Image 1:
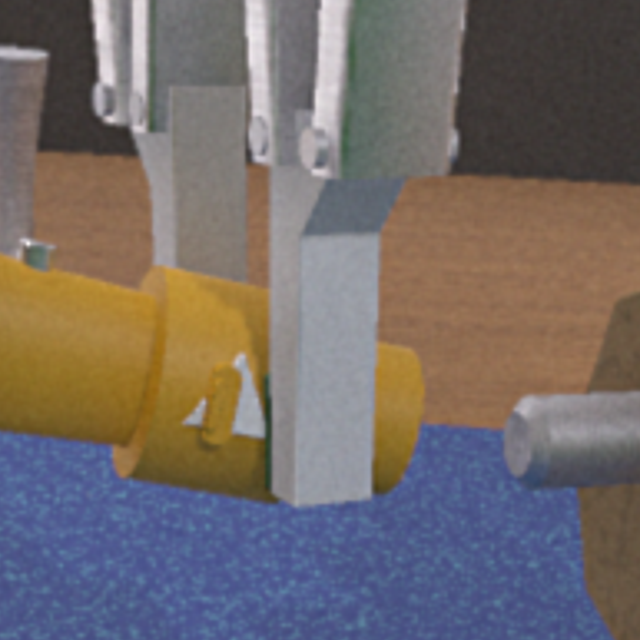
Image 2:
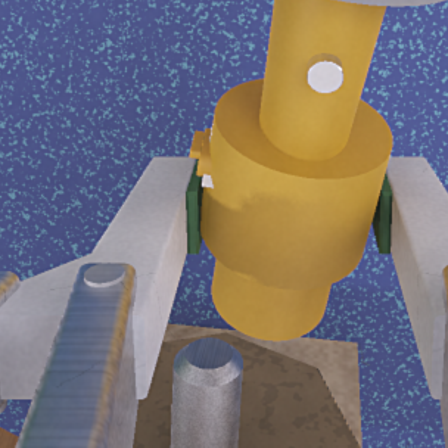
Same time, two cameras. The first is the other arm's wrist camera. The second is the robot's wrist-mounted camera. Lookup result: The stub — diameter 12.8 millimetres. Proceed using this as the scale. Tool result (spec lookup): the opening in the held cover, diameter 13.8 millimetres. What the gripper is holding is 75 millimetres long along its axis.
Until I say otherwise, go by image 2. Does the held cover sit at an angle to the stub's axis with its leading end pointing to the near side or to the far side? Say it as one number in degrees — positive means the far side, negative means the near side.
12
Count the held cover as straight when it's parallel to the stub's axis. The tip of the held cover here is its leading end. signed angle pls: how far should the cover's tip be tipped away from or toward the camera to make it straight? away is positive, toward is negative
-12°
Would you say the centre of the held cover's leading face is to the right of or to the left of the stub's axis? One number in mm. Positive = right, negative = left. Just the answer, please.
10.2
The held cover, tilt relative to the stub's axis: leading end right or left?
left
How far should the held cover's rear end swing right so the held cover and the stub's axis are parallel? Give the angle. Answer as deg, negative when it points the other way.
-5
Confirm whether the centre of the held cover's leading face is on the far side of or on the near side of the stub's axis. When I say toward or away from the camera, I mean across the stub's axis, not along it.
near side
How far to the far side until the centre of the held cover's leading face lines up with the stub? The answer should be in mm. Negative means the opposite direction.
1.7
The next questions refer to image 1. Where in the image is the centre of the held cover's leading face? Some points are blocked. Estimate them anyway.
[396, 422]
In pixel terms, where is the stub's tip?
[517, 444]
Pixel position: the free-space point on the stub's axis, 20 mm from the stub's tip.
[381, 451]
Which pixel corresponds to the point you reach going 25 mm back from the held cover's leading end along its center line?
[222, 388]
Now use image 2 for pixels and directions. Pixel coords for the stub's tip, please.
[209, 353]
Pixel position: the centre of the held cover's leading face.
[268, 294]
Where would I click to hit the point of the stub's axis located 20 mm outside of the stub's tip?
[213, 255]
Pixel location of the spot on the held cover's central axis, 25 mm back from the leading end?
[292, 181]
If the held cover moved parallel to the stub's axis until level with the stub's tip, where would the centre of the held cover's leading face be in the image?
[264, 361]
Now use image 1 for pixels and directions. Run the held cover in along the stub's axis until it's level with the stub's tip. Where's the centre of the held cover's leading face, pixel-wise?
[486, 418]
